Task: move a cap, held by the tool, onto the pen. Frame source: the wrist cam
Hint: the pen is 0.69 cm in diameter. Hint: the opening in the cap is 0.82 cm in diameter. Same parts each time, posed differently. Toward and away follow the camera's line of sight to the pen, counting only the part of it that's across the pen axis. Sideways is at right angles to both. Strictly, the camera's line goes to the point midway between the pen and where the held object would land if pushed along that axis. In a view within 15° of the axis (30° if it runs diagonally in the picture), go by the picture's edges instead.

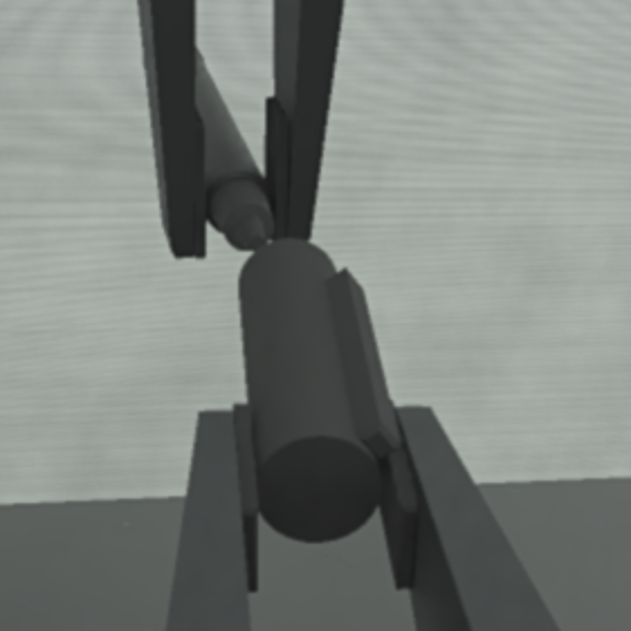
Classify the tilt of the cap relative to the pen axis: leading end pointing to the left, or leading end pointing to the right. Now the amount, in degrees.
7° right
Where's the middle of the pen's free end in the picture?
[256, 243]
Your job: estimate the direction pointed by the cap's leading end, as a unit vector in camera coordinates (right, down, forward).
[0.02, -0.52, 0.86]
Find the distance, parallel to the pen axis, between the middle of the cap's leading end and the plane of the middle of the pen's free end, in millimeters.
19 mm

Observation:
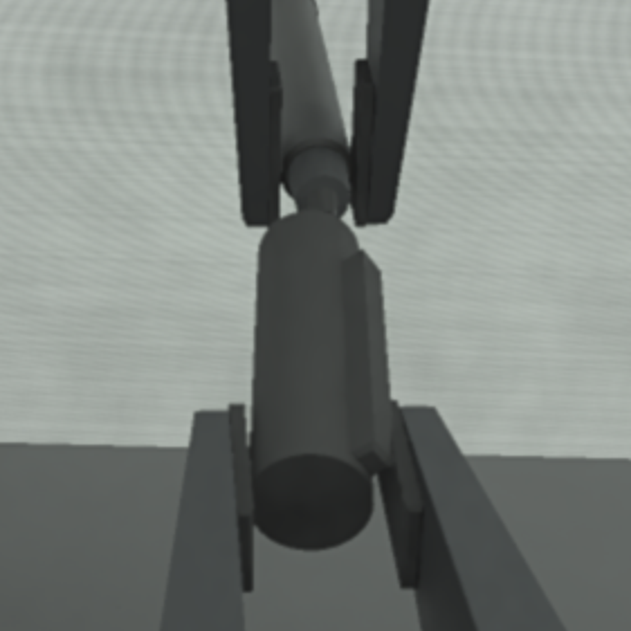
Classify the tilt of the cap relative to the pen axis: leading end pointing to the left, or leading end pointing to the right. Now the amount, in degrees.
5° right
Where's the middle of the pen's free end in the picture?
[326, 219]
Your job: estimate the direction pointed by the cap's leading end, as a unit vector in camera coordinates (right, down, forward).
[0.08, -0.62, 0.78]
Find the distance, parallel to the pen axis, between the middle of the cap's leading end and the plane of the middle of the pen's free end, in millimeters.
9 mm

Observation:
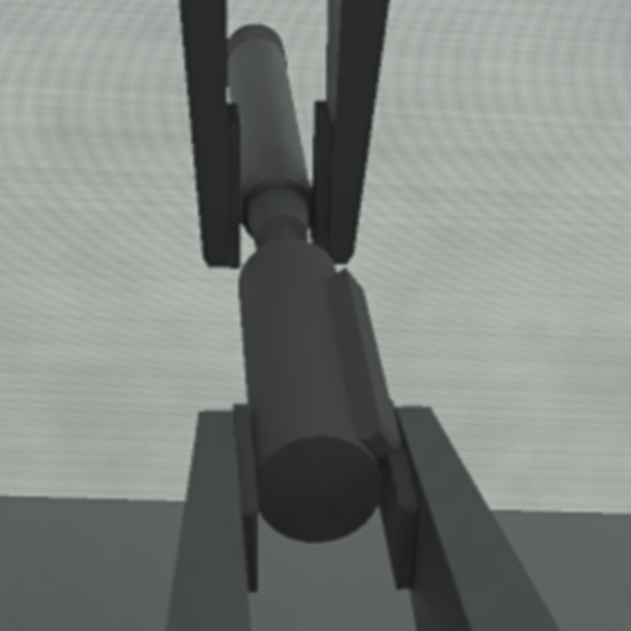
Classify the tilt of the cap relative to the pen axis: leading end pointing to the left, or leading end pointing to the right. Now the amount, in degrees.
0°
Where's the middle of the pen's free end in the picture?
[284, 257]
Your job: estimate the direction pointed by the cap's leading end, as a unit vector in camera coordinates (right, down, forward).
[0.02, -0.52, 0.86]
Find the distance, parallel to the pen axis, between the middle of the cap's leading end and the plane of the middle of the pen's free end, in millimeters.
7 mm

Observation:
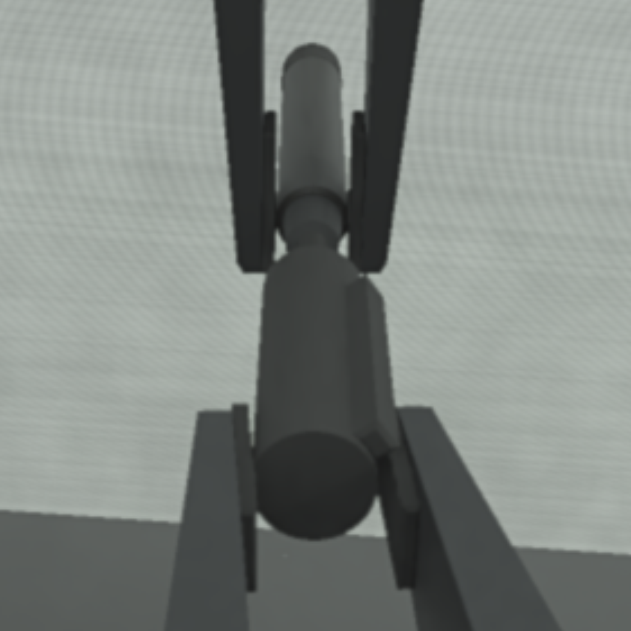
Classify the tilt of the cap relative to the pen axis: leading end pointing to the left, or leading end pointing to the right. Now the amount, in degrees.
0°
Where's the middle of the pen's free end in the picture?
[312, 262]
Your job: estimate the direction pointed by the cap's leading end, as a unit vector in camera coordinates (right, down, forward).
[0.10, -0.49, 0.87]
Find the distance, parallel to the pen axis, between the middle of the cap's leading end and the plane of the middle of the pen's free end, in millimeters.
9 mm

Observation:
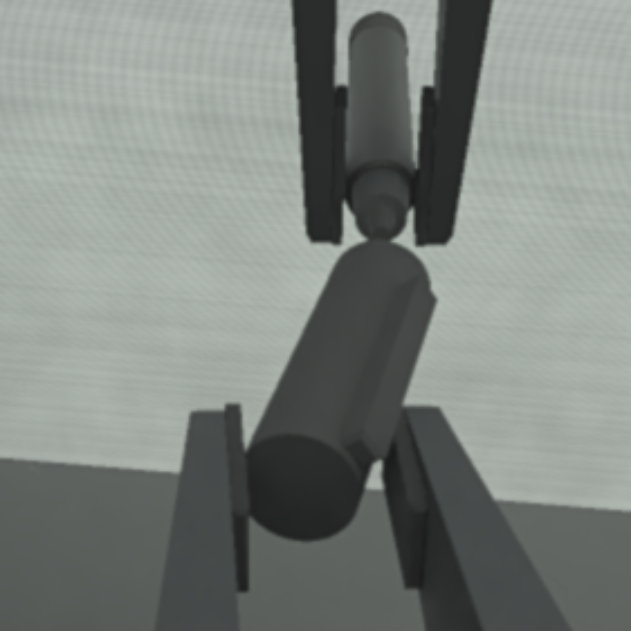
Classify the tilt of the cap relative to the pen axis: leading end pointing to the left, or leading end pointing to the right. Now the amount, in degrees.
10° right
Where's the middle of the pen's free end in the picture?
[381, 234]
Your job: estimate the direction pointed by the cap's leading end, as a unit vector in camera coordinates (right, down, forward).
[0.30, -0.51, 0.81]
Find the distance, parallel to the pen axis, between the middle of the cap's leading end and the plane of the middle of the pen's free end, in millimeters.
16 mm

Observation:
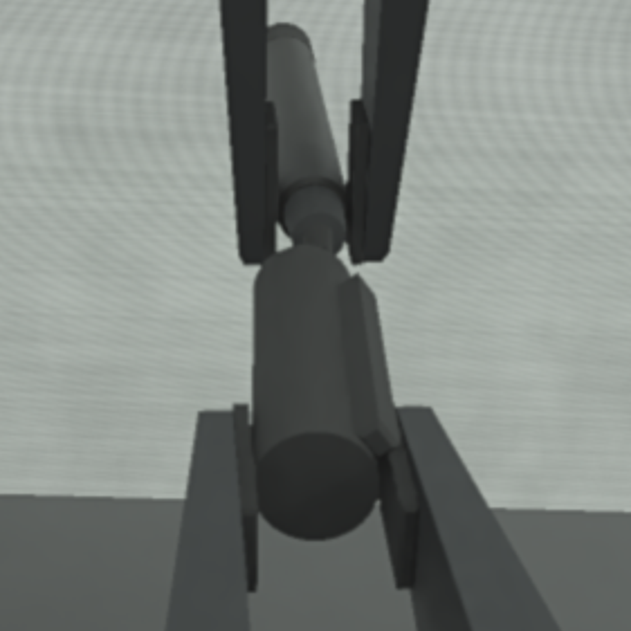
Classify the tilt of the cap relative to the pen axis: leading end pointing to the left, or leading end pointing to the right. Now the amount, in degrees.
2° right
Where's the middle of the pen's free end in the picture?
[321, 255]
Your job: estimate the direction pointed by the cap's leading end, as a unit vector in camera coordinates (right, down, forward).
[0.07, -0.49, 0.87]
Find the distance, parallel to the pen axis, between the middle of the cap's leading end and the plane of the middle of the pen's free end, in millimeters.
8 mm

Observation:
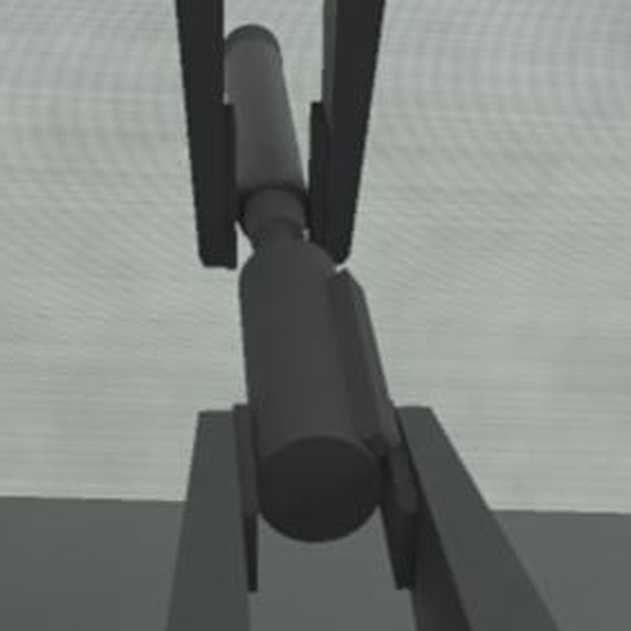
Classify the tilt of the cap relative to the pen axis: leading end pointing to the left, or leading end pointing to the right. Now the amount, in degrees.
0°
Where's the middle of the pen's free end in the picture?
[280, 258]
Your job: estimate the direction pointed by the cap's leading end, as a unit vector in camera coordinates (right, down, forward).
[0.02, -0.52, 0.86]
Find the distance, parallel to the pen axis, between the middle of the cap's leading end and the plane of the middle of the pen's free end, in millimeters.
7 mm
